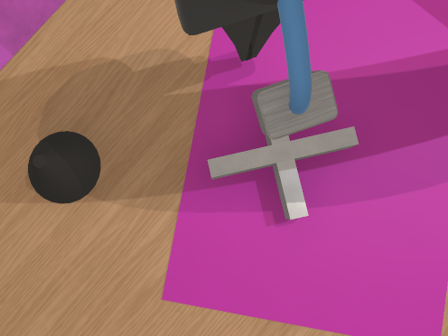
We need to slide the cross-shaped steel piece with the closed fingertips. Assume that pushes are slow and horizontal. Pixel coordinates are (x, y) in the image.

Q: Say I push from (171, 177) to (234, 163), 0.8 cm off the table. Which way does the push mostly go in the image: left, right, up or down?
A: right

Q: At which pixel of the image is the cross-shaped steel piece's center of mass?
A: (280, 153)

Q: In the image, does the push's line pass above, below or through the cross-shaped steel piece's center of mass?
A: Through it

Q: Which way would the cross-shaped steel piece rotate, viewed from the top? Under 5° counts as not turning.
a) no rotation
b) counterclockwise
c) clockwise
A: a
